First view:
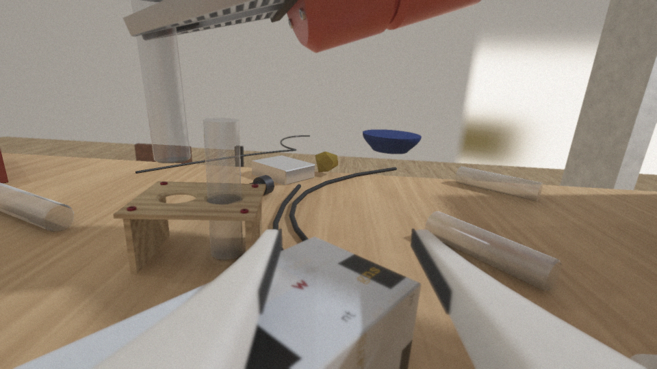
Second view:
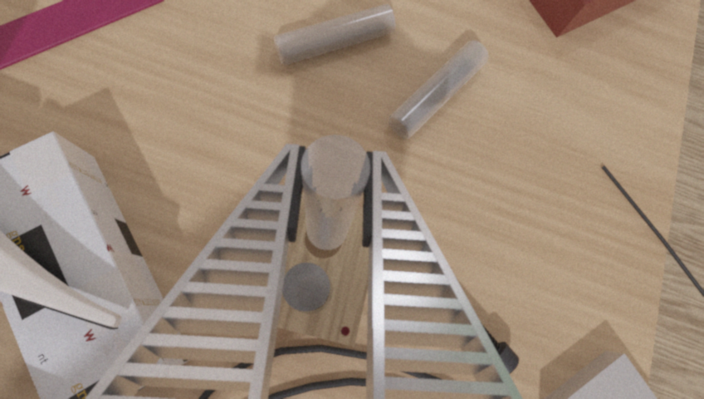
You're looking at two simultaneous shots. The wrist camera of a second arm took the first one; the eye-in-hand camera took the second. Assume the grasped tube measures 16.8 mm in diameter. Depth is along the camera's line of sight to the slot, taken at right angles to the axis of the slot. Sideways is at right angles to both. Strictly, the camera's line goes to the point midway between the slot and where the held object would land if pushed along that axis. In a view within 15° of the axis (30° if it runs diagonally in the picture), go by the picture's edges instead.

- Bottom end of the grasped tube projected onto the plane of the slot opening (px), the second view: (326, 237)

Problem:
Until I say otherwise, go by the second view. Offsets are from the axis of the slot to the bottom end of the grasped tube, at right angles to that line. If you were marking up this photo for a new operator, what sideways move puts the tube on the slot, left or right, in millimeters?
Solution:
Left, 2 mm

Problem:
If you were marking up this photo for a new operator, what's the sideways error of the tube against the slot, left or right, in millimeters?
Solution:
Right, 2 mm

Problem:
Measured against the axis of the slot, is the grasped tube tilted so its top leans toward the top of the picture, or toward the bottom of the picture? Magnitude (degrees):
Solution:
Up, 2°

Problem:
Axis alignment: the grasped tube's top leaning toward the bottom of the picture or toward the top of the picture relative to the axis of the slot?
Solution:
Up

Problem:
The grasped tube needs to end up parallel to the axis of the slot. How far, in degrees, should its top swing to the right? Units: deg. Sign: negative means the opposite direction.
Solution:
-1
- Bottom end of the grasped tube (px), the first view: (173, 159)
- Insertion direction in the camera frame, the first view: [-0.05, 0.95, 0.31]
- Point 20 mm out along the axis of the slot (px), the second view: (323, 231)
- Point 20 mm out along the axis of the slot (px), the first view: (174, 158)
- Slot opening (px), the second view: (323, 239)
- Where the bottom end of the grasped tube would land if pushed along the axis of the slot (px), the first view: (176, 195)
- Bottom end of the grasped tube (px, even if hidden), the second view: (327, 230)
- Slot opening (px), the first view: (177, 196)

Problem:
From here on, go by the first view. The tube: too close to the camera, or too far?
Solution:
Too far
